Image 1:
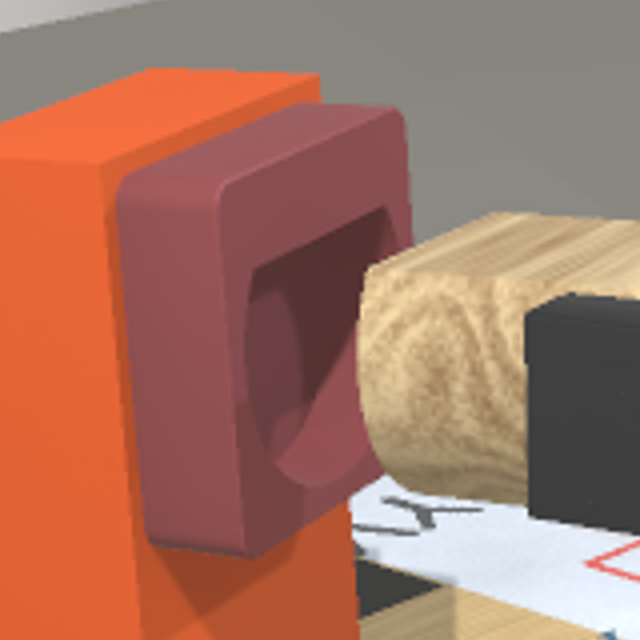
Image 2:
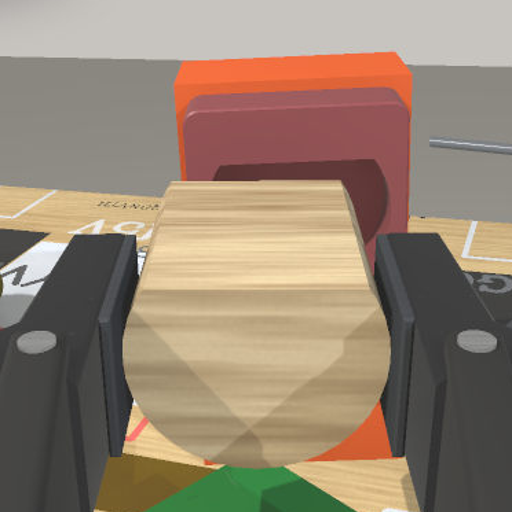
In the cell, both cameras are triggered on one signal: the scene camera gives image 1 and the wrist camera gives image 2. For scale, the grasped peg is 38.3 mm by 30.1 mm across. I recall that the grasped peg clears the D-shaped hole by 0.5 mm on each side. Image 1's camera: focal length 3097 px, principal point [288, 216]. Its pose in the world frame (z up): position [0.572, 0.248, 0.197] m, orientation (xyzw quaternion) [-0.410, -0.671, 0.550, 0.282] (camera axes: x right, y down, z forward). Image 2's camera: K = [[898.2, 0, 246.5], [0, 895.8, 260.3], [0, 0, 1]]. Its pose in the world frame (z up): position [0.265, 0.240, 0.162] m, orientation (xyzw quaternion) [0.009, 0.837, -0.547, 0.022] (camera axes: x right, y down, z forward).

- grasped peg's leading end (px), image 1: [438, 330]
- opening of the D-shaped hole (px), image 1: [328, 326]
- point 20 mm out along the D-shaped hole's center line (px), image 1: [473, 339]
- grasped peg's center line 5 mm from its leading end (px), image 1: [476, 333]
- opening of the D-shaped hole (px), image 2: [298, 213]
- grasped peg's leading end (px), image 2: [256, 235]
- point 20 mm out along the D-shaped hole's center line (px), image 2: [302, 250]
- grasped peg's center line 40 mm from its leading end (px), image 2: [256, 335]
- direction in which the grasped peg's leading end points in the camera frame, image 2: [0.01, -0.40, 0.92]
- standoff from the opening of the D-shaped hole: 20 mm
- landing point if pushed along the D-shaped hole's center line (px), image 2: [256, 199]
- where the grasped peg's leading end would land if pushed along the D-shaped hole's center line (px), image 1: [289, 317]
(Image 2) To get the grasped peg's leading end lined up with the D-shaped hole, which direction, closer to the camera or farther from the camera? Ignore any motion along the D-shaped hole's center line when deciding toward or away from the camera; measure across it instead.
farther
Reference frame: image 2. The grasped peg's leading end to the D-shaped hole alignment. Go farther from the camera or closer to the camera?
farther
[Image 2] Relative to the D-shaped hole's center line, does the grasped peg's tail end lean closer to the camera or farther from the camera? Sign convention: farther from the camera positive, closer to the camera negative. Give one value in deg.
0
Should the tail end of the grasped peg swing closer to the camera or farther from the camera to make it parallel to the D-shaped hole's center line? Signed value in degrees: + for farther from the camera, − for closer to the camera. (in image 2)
0
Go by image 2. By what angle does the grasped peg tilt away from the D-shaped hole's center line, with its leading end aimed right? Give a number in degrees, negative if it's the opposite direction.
0
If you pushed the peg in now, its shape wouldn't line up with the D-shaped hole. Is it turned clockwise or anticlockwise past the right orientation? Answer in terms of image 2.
It's turned clockwise past it.
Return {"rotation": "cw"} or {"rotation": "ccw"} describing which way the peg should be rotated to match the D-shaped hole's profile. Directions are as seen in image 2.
{"rotation": "ccw"}
